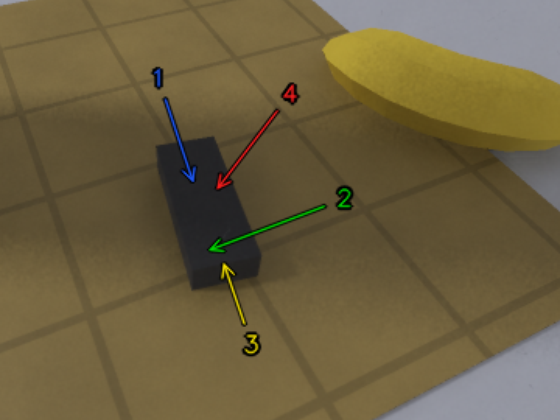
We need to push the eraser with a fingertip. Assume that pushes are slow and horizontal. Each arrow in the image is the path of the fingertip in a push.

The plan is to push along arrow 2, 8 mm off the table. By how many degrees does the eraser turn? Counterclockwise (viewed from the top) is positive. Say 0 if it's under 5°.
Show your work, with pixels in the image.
The push goes from [324, 206] to [210, 249].
In the image, it goes mostly left.
The center of mass is at [203, 207].
The push's line passes below the center of mass.
Pushing left, below the center of mass, turns it clockwise.
Answer: -35
